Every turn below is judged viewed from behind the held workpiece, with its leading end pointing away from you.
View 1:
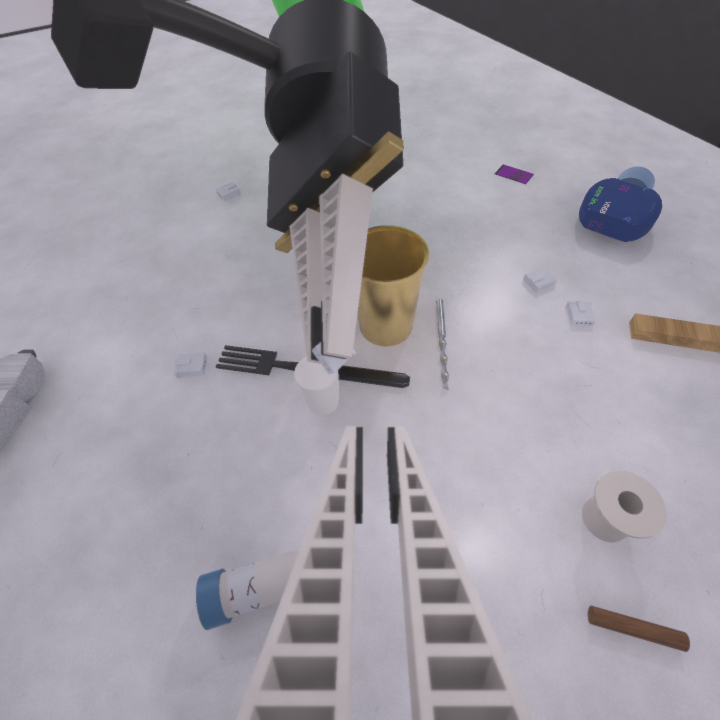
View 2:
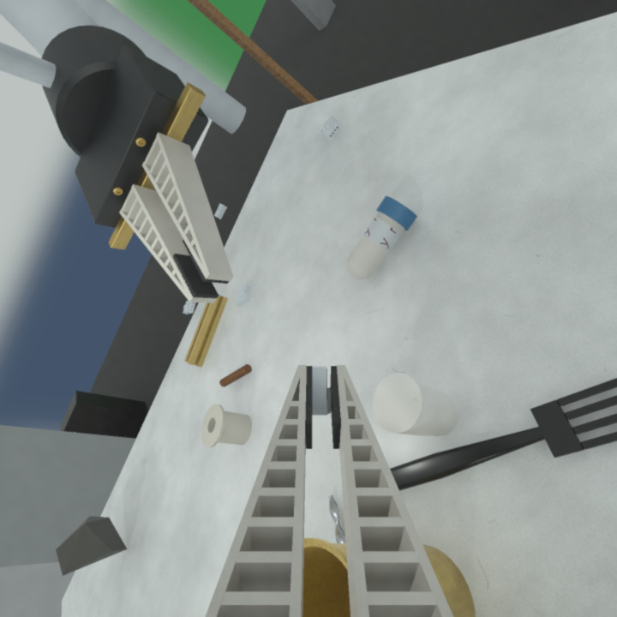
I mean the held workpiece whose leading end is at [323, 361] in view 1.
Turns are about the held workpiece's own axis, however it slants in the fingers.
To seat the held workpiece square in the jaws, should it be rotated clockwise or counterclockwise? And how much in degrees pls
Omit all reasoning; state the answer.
clockwise, 4 deg
